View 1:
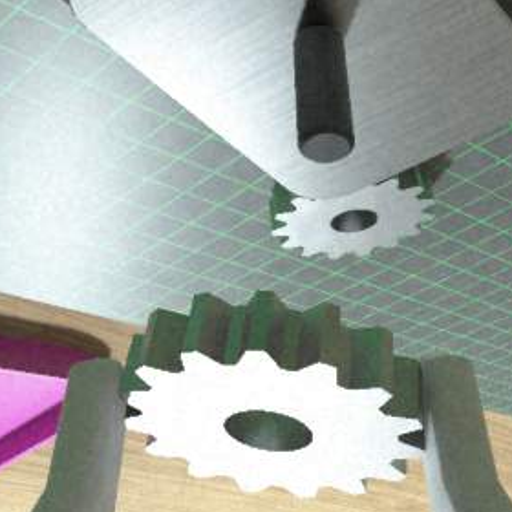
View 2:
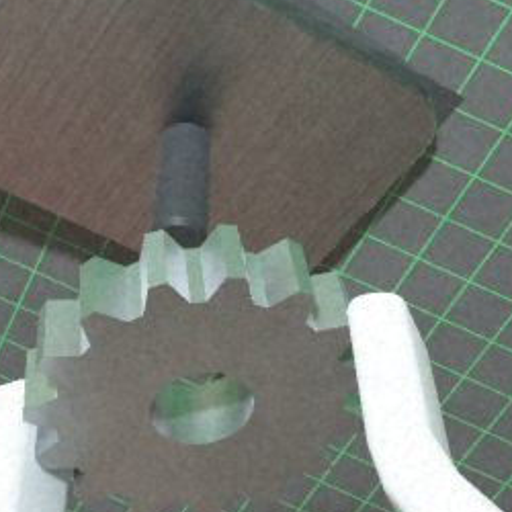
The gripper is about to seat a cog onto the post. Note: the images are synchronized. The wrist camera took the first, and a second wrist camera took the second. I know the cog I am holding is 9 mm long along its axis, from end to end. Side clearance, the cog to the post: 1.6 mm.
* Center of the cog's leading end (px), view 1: (275, 372)
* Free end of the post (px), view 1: (326, 148)
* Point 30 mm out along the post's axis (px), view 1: (339, 313)
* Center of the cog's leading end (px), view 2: (195, 352)
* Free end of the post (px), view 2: (178, 242)
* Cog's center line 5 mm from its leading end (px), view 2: (199, 384)
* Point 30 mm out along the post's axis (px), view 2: (166, 401)
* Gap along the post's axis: 33.0 mm
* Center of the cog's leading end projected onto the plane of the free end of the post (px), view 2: (203, 179)
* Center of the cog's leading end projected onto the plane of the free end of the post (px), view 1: (272, 190)
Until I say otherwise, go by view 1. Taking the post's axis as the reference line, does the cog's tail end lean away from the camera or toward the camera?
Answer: Toward
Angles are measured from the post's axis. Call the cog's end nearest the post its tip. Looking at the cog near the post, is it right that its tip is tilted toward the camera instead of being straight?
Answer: No
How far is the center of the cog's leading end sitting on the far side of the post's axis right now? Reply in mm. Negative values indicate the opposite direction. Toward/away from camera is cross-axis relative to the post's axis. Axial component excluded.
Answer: 11.2
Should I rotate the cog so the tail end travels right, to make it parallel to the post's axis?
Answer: Yes
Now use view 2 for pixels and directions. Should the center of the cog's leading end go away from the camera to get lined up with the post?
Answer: Yes
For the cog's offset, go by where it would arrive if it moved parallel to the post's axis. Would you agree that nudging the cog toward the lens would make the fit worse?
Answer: Yes
